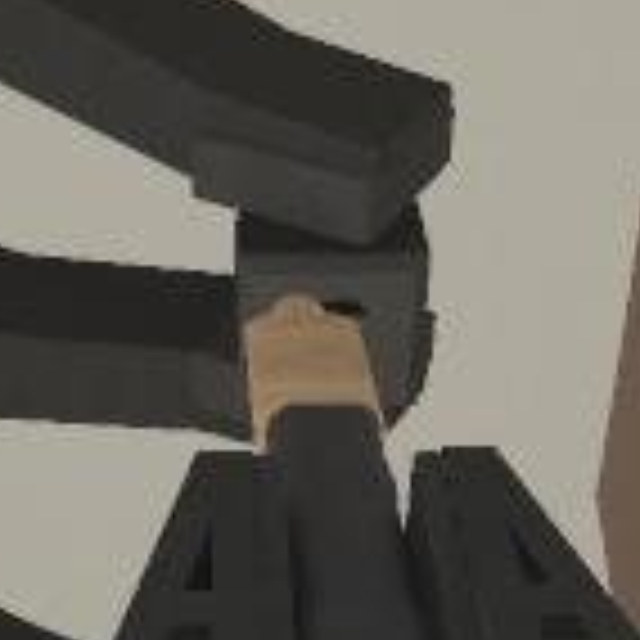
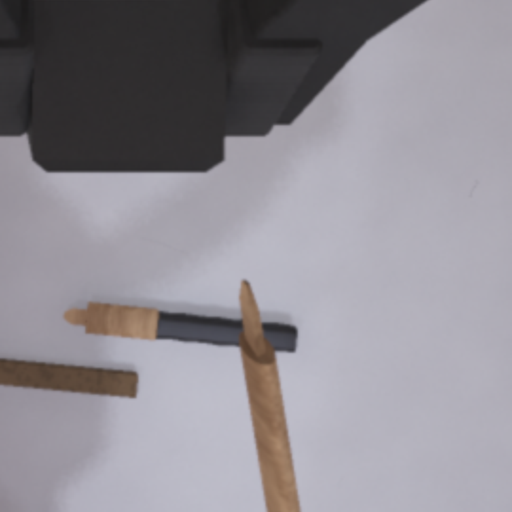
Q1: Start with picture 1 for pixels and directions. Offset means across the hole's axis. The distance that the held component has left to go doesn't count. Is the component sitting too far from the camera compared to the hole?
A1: No
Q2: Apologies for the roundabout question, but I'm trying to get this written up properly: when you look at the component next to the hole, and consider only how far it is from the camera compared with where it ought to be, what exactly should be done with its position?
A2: Move it farther from the camera
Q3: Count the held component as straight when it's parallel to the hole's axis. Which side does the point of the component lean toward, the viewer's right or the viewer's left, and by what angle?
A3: The viewer's left, 2°
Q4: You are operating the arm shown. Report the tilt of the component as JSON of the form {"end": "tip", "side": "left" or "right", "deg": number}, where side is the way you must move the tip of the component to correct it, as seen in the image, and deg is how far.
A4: {"end": "tip", "side": "right", "deg": 2}
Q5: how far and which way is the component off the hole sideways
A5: 3.8 mm left
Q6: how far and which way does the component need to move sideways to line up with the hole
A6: 3.8 mm right
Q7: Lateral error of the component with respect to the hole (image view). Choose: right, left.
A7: Left
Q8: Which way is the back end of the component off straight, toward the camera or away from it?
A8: Toward the camera, by 10°.
